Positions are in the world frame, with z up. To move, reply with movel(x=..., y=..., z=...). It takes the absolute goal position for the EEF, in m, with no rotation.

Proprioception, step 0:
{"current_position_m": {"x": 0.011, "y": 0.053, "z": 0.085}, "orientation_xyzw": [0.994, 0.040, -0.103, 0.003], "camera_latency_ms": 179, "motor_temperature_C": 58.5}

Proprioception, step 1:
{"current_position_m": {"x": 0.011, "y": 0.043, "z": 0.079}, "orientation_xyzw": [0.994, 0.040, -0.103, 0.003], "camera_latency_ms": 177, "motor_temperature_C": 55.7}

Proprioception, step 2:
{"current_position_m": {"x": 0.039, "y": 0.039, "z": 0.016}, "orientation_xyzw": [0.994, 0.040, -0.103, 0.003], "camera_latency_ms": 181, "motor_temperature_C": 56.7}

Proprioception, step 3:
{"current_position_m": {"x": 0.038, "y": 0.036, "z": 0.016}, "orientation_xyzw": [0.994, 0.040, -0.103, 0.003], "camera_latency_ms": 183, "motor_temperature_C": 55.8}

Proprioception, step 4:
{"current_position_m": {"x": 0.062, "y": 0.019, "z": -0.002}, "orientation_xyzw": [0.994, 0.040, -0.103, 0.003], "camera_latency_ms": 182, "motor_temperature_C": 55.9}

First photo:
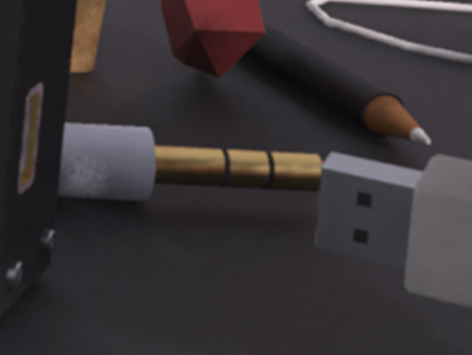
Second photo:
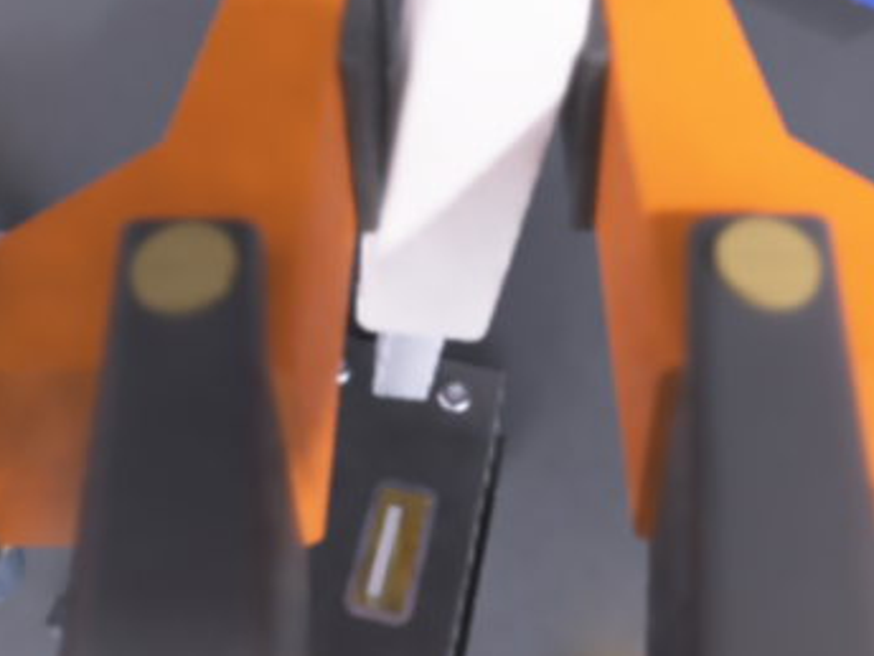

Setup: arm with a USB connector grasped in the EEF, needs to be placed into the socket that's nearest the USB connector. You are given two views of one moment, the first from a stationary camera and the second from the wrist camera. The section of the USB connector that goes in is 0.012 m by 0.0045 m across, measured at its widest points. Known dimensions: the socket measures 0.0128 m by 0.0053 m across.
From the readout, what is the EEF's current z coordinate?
-0.002

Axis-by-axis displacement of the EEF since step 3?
{"x": 0.024, "y": -0.017, "z": -0.018}

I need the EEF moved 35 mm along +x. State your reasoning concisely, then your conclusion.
Now at {"x": 0.062, "y": 0.019, "z": -0.002}
Move by {"x": 0.035, "y": 0.000, "z": 0.000}
x: 0.062 + 0.035 = 0.097
y: 0.019 + 0.000 = 0.019
z: -0.002 + 0.000 = -0.002
Answer: movel(x=0.097, y=0.019, z=-0.002)
